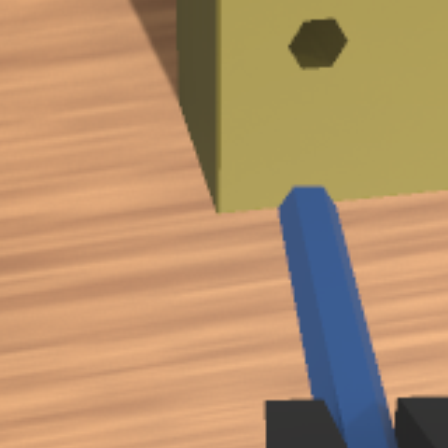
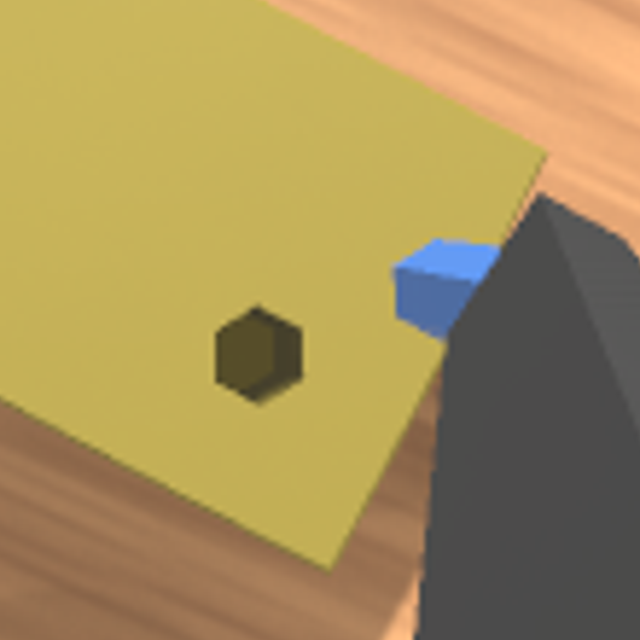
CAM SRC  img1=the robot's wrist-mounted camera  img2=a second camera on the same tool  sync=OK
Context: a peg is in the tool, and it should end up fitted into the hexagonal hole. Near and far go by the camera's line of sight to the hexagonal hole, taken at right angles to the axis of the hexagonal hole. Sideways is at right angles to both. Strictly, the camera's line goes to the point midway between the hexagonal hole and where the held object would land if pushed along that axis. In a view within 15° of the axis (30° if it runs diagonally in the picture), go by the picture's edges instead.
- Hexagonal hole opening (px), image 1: (318, 44)
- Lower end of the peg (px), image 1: (307, 207)
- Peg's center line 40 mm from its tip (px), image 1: (353, 418)
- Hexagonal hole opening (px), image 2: (259, 355)
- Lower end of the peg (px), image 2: (436, 289)
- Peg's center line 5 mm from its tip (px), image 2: (454, 293)
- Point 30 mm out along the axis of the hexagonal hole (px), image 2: (285, 361)
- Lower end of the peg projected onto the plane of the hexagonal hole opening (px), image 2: (392, 294)
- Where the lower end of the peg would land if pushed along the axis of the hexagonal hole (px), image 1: (262, 111)
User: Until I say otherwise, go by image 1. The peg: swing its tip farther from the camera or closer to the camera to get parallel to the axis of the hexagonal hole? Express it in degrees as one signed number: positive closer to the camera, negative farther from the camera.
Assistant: 4.0
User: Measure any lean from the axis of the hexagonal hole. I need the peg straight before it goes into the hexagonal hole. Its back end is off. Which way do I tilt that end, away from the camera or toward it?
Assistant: Away from the camera.
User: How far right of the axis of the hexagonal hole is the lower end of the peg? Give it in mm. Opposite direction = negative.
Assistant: -11.6
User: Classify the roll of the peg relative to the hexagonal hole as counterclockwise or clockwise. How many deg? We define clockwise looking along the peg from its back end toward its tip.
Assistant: 0.0°
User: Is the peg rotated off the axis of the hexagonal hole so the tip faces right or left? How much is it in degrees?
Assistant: Right, 6.4°
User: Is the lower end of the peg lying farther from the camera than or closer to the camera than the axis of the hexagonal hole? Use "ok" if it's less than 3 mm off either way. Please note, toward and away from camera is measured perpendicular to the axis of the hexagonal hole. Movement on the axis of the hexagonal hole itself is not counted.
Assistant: Farther
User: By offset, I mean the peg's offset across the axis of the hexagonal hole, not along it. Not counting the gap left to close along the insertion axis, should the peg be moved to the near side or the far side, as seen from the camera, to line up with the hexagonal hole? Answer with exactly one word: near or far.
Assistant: near
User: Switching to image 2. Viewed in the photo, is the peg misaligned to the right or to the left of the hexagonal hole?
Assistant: Right
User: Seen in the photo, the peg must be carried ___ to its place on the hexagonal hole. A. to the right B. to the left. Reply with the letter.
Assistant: B
